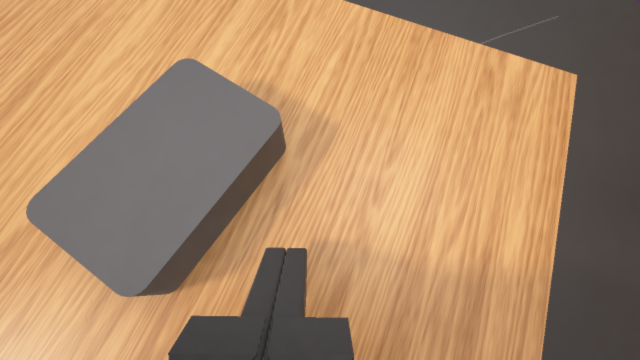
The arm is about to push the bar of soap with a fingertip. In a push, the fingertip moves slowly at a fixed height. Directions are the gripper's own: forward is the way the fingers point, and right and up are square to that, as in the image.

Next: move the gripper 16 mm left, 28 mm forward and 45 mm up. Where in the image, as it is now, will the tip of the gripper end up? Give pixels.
(256, 144)

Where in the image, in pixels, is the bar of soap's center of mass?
(176, 172)

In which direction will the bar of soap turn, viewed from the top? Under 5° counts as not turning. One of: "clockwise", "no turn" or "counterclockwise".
counterclockwise
